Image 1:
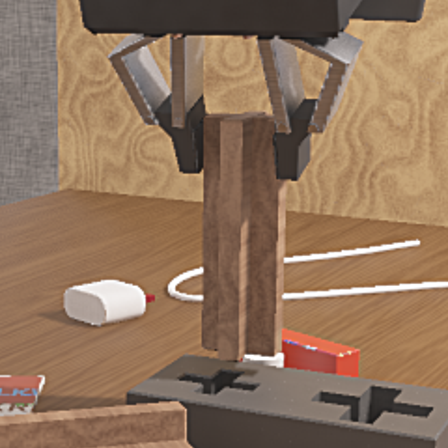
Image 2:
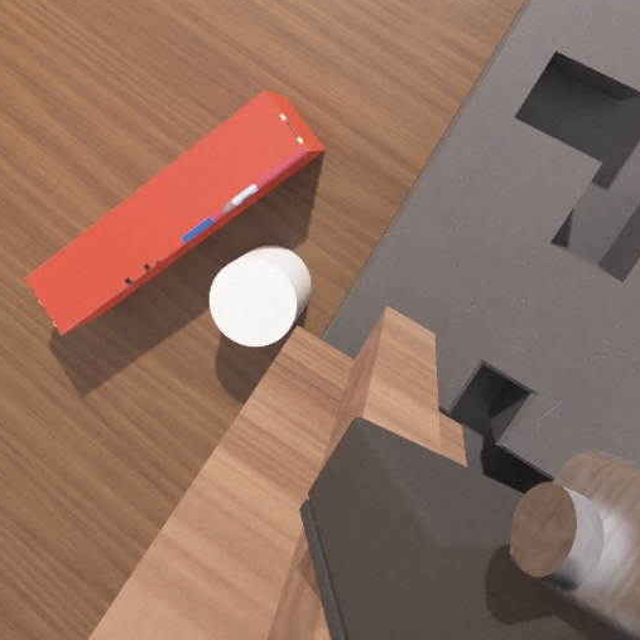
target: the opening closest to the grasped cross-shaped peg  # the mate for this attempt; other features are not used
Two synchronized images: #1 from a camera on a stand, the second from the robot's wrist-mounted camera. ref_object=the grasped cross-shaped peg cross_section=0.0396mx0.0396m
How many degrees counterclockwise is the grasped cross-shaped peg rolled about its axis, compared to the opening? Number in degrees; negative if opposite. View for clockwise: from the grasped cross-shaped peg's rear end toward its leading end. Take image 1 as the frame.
1
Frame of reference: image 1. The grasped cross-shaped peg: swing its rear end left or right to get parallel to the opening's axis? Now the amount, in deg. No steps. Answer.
1° right
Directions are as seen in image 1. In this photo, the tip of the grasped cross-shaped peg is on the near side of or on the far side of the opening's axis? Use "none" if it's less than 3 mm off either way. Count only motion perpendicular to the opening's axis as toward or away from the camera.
Far side
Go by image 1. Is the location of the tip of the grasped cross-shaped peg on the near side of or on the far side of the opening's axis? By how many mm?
22 mm to the far side
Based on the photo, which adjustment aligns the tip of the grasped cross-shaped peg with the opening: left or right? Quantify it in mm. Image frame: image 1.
11 mm left
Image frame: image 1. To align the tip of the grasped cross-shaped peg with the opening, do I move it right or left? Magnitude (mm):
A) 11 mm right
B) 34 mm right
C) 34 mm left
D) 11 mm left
D
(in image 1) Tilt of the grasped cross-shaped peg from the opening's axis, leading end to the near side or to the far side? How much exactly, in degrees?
0°
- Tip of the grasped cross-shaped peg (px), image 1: (241, 351)
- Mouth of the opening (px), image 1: (218, 381)
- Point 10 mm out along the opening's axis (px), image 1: (218, 362)
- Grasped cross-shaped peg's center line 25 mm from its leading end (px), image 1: (242, 304)
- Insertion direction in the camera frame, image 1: [0.00, 0.96, 0.28]
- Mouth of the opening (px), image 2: (458, 451)
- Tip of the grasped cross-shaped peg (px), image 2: (364, 393)
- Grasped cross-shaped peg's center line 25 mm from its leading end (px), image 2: (354, 436)
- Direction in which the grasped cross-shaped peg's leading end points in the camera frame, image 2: [0.30, -0.06, 0.95]
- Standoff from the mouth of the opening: 10 mm
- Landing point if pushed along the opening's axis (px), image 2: (368, 379)
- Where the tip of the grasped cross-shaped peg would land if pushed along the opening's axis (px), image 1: (240, 369)
